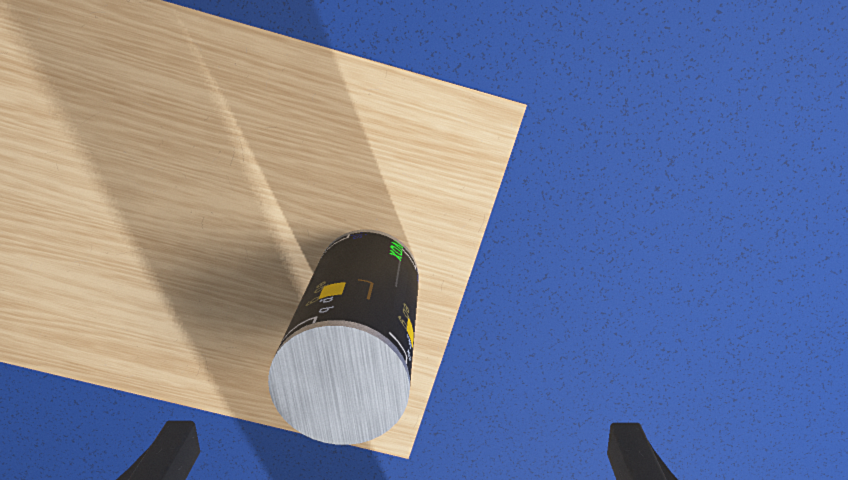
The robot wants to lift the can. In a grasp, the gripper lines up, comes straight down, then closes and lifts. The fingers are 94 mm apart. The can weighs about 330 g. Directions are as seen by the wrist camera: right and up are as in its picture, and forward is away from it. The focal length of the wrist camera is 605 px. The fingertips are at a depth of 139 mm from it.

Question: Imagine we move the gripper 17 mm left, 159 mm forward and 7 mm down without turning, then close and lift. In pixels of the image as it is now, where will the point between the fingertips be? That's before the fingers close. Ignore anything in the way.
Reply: (378, 346)

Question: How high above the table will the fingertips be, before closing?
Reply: 101 mm

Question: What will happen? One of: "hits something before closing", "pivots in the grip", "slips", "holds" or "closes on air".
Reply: hits something before closing

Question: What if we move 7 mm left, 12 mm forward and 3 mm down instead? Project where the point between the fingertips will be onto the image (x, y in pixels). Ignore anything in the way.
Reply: (373, 434)

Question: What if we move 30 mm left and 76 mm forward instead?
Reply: (324, 367)

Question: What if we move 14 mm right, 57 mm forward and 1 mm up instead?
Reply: (449, 375)

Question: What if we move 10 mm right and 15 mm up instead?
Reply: (443, 372)

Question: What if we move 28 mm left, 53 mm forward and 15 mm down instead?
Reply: (317, 431)
